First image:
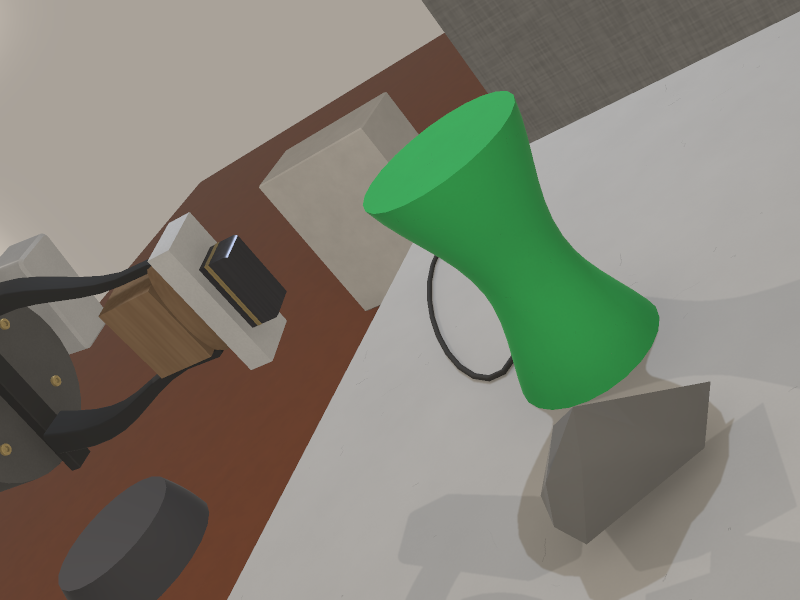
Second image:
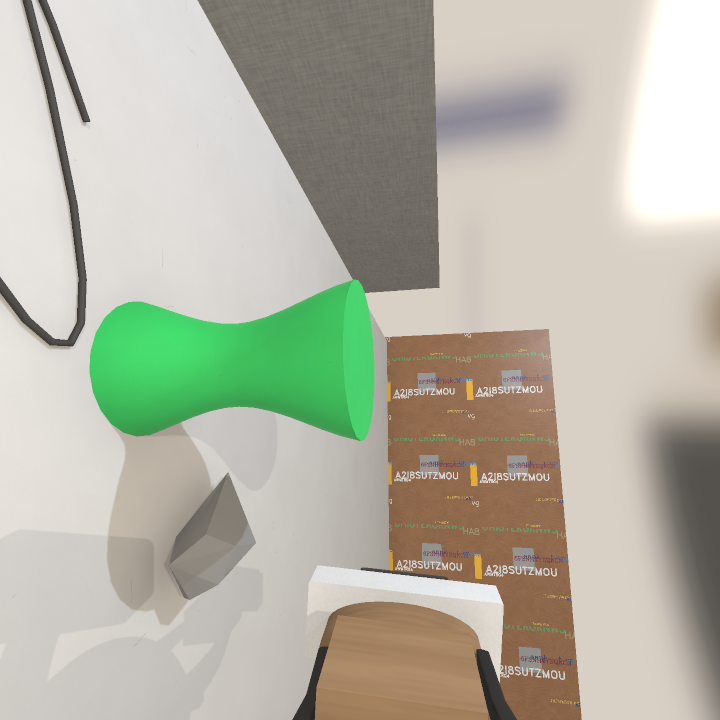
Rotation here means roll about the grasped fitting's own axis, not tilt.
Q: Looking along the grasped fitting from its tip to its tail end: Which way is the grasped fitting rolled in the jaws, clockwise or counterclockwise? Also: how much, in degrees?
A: 5.0° counterclockwise
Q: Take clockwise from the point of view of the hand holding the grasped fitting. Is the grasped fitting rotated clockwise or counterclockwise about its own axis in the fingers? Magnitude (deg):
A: 5.0° clockwise
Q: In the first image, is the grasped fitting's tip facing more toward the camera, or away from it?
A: Toward
